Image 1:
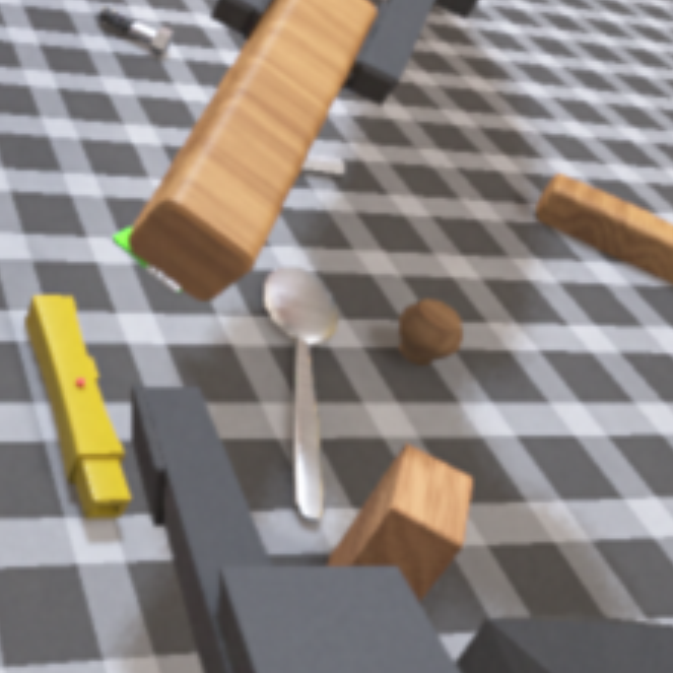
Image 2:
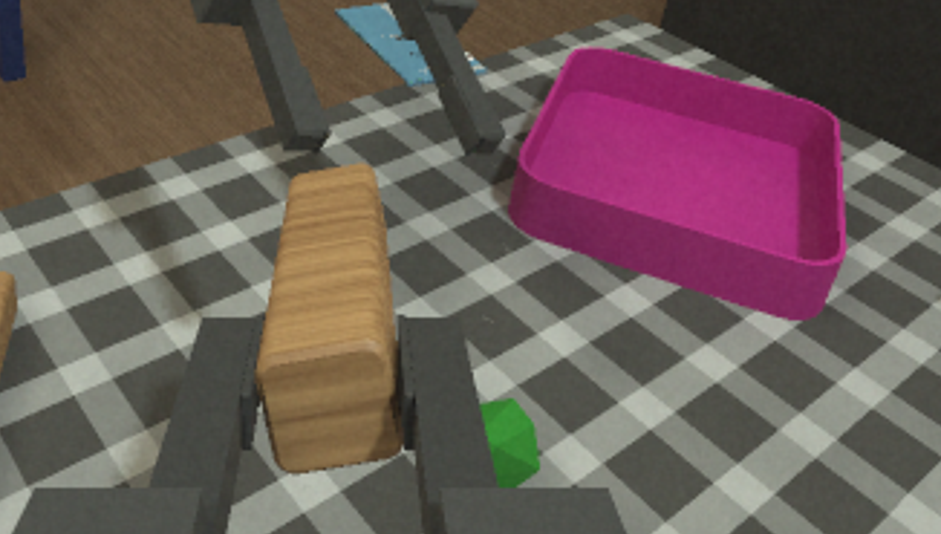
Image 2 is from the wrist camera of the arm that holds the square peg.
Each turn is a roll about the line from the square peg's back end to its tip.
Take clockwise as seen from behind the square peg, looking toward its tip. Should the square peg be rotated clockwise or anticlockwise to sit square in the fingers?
Clockwise
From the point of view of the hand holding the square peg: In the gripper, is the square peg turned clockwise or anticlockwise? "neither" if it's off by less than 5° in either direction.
Anticlockwise
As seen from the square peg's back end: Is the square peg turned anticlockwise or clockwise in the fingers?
Anticlockwise
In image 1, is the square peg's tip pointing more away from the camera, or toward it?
Toward
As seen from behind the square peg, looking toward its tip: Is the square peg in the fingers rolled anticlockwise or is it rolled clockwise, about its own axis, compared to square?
Anticlockwise
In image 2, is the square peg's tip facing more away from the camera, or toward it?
Away
